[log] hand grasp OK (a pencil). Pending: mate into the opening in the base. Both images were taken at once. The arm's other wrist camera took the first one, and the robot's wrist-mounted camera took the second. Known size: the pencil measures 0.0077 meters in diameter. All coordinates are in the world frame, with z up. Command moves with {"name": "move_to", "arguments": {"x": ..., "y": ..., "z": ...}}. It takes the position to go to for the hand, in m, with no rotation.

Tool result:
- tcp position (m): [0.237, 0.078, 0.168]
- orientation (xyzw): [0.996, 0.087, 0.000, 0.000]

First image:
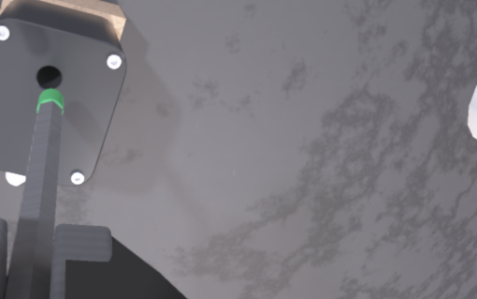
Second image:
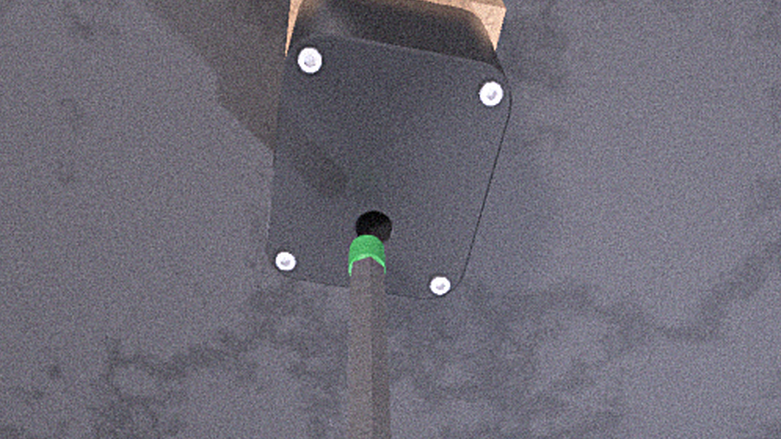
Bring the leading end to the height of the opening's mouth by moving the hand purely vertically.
{"name": "move_to", "arguments": {"x": 0.237, "y": 0.078, "z": 0.154}}

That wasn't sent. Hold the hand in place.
{"name": "move_to", "arguments": {"x": 0.237, "y": 0.078, "z": 0.168}}
